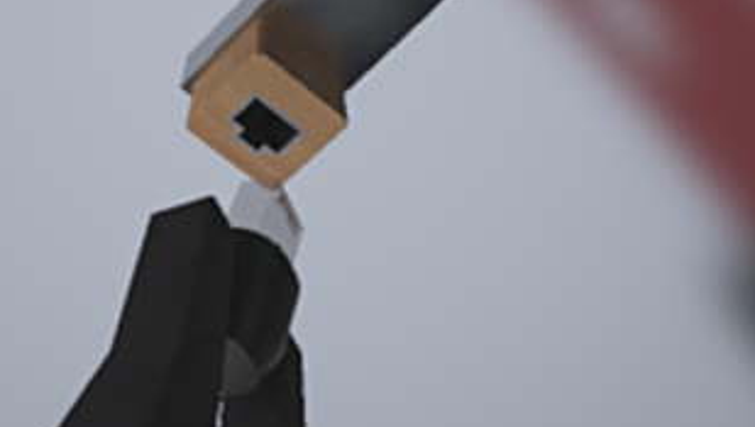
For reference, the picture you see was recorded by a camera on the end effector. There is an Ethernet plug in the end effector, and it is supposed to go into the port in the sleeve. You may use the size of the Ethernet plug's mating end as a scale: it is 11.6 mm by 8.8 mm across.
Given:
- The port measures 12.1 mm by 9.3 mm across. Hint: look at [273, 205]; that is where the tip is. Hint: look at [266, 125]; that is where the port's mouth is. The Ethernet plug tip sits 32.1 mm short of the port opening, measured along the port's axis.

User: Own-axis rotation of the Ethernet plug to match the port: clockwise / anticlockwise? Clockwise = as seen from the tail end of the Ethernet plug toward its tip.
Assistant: anticlockwise

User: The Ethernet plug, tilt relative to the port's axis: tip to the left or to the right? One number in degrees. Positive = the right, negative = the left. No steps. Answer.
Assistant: 13

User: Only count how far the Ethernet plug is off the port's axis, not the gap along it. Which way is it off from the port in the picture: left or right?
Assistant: Right

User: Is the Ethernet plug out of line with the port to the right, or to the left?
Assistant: right

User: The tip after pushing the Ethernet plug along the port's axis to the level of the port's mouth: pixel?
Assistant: [275, 108]

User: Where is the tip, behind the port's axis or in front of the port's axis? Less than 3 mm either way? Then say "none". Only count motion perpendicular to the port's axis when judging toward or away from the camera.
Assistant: in front

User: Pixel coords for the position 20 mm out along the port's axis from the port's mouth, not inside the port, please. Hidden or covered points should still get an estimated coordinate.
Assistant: [264, 183]

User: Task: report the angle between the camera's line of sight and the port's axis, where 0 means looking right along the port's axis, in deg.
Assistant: 31 deg

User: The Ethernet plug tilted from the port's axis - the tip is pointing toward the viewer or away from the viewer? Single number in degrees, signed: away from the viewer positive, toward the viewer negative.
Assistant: -6

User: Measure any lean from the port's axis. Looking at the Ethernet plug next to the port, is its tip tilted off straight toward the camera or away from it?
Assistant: Its tip is tilted off toward the camera.

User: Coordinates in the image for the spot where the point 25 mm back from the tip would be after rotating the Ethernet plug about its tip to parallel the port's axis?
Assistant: [270, 310]

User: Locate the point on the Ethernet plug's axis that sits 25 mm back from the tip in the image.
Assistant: [231, 317]
